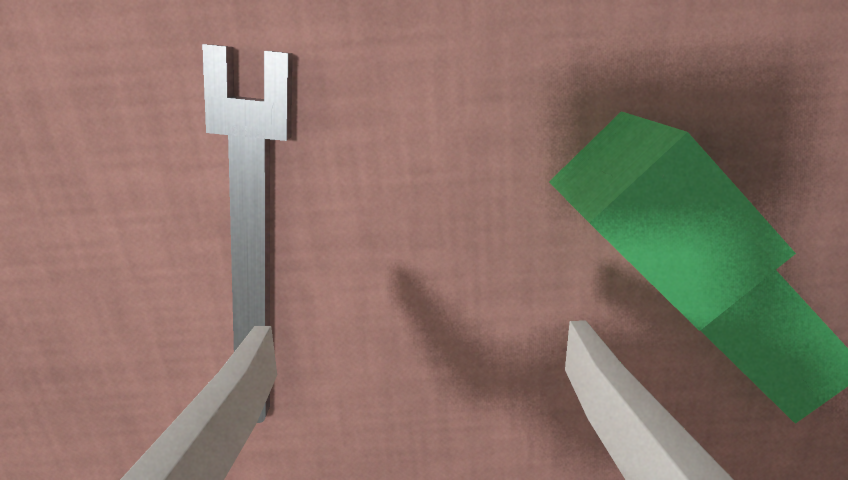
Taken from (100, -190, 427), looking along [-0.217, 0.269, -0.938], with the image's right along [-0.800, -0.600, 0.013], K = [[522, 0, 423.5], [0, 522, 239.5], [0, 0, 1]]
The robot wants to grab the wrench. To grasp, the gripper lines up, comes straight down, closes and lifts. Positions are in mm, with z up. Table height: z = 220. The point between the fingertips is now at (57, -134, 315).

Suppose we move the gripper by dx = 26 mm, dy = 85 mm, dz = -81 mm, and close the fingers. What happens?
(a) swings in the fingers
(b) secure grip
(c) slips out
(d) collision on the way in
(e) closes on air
e
